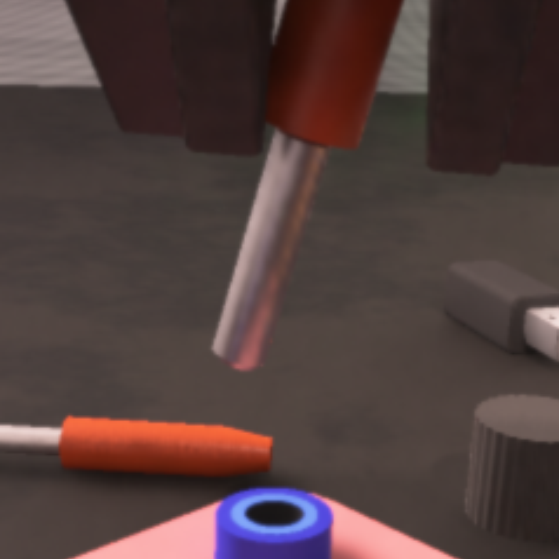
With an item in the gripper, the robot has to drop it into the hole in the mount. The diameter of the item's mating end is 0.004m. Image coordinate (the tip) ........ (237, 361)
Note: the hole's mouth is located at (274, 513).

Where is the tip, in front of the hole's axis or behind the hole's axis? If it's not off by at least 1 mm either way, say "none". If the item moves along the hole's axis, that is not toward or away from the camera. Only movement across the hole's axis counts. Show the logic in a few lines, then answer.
Tip at (237, 361), hole at (274, 513)
Gap along the axis ≈ 11.6 mm
Pushed straight in, it lands at (234, 500)
Its miss has a component of 12.7 px away from the viewer
Scale that way ≈ 5.87 px/mm
Offset = 12.7 / 5.87 = 2.2 mm
=> Behind
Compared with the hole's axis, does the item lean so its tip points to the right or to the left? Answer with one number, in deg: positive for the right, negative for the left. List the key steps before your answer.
Tip at (237, 361)
20 mm back along its center line: (314, 101)
If it were straight, that would be at (242, 86)
The difference has a component of 72.3 px to the right
At about 14.81 px/mm, that's 72.3 / 14.81 = 4.9 mm
Its rear end leans asin(4.9 / 20) = 14° that way, so its tip points to the left
=> -14
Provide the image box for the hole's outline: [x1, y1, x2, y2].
[244, 500, 304, 528]
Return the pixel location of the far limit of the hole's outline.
(274, 500)
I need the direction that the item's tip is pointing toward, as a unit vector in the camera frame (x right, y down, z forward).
[-0.33, 0.88, 0.33]
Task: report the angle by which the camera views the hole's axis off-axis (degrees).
63°
